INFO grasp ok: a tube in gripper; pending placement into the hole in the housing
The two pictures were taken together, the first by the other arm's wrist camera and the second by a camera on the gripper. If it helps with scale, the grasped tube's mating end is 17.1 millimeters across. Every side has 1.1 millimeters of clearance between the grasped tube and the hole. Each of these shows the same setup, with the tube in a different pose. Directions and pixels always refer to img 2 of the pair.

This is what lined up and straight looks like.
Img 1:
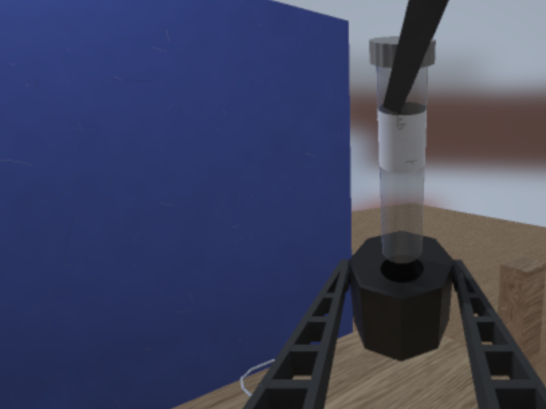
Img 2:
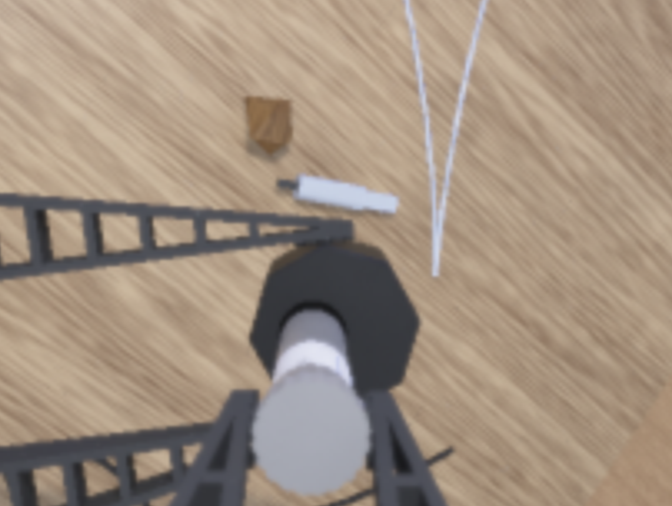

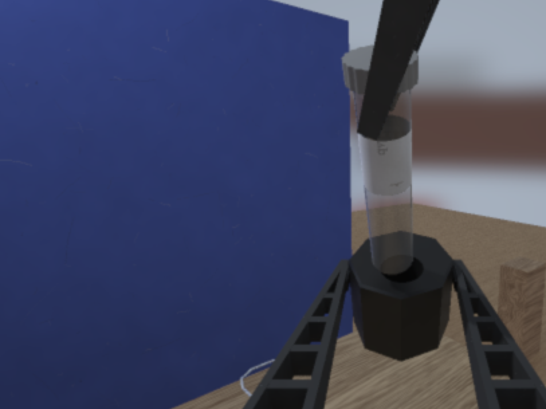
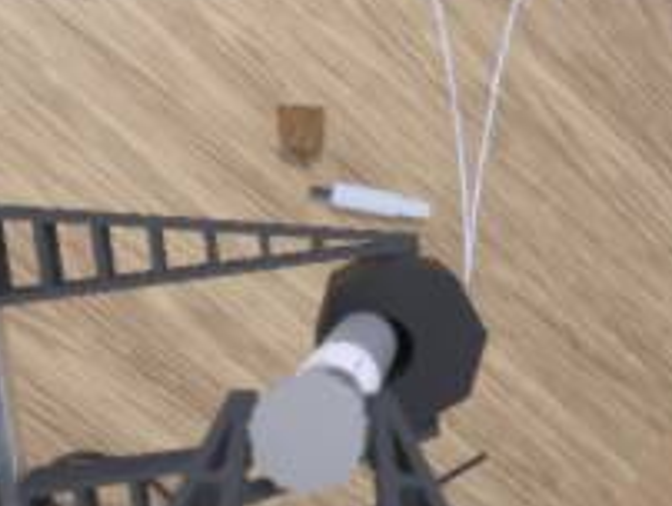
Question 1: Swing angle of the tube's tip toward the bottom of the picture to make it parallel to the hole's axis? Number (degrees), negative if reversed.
0
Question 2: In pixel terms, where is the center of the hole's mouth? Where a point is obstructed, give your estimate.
(379, 349)
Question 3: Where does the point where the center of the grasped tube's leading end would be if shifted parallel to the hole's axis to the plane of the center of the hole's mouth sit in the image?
(362, 337)
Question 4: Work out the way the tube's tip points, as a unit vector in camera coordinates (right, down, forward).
[0.18, -0.10, 0.98]

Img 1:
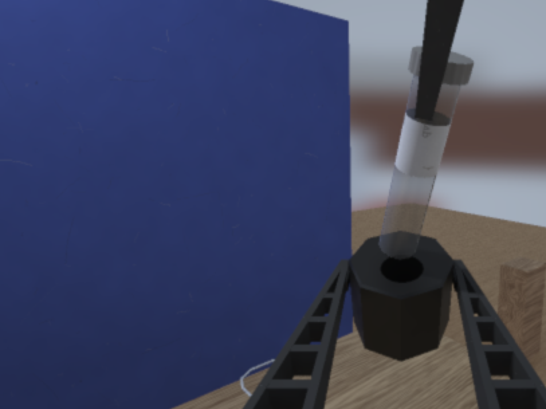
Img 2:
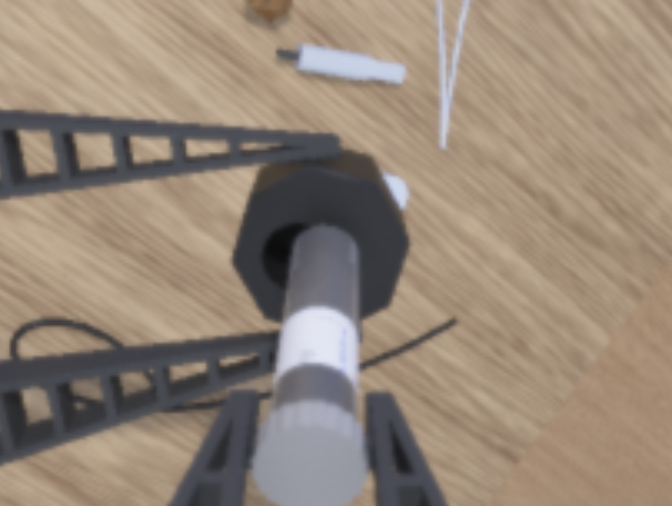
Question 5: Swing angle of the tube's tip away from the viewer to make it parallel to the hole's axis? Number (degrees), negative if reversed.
11
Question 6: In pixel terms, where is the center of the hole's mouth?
(297, 257)
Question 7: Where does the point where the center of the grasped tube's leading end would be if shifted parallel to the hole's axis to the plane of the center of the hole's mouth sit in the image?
(325, 247)
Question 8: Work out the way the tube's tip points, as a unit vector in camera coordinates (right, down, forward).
[0.04, -0.46, 0.88]
